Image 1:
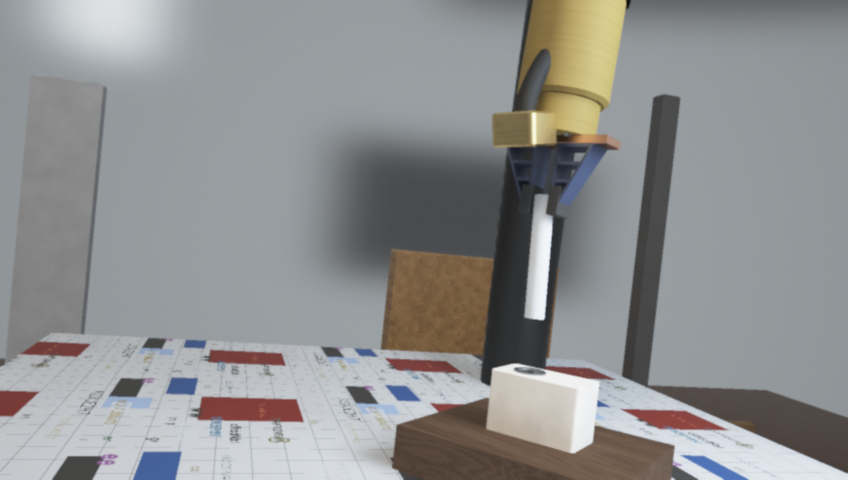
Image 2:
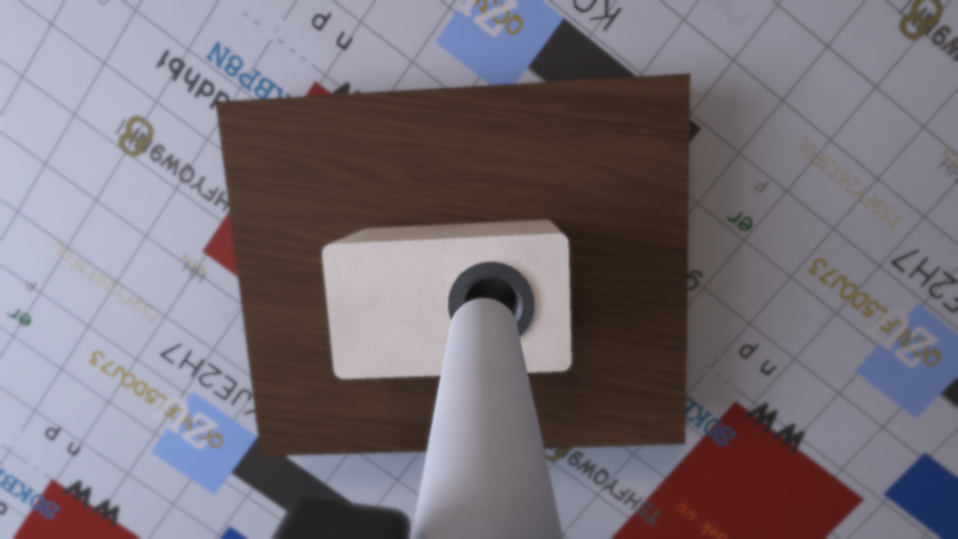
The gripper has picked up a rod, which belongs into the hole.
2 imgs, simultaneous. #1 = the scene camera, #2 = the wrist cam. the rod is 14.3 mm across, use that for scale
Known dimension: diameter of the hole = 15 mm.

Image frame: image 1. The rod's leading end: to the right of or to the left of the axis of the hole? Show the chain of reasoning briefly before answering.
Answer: Tip at (534, 318), hole at (529, 370)
Gap along the axis ≈ 39.0 mm
Pushed straight in, it lands at (528, 371)
Its miss has a component of 1.3 px left
Scale that way ≈ 1.39 px/mm
Offset = 1.3 / 1.39 = 0.9 mm
=> left

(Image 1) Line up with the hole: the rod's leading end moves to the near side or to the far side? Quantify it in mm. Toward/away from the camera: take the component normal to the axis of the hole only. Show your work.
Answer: Image 1: tip at (534, 318), hole at (529, 370)
Image 2: tip at (483, 331), hole at (491, 305)
Let g be the gap along the axis, d the offset away from image 1's camera, and s the offset to the right in image 1
s ≈ -0.9 mm
In image 1 it looks 37.7 mm out along the axis: 0.98 g + 0.18 d = 37.7
In image 2 it looks 5.6 mm out along the axis: 0.23 g + 0.83 d + 0.51 s = 5.6
Solving: g = 39.1 mm, d = -3.5 mm
=> 3.5 mm to the far side

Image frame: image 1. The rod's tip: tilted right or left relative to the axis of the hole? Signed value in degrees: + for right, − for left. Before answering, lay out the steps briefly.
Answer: Tip at (534, 318)
50 mm back along its center line: (540, 249)
If it were straight, that would be at (541, 249)
The difference has a component of 1.7 px left
At about 1.39 px/mm, that's 1.7 / 1.39 = 1.2 mm
Its rear end leans asin(1.2 / 50) = 1° that way, so its tip points right
=> 1

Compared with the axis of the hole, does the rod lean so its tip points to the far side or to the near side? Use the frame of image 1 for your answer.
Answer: near side
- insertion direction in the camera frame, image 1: [-0.10, 0.99, 0.03]
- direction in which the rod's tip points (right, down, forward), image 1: [-0.09, 1.00, -0.01]
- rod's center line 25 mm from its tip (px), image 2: (484, 375)
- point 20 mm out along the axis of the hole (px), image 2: (489, 324)
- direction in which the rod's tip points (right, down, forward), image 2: [0.00, -0.20, 0.98]
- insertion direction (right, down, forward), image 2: [0.04, -0.18, 0.98]
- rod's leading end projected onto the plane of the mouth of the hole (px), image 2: (488, 292)

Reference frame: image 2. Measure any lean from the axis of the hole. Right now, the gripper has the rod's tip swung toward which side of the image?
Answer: Left

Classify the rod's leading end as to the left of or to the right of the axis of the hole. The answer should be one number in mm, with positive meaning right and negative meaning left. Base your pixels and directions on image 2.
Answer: -0.8

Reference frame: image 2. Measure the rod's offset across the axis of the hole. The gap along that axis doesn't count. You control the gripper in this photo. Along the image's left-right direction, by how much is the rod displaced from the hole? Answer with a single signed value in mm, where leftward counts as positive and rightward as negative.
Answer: +0.8 mm
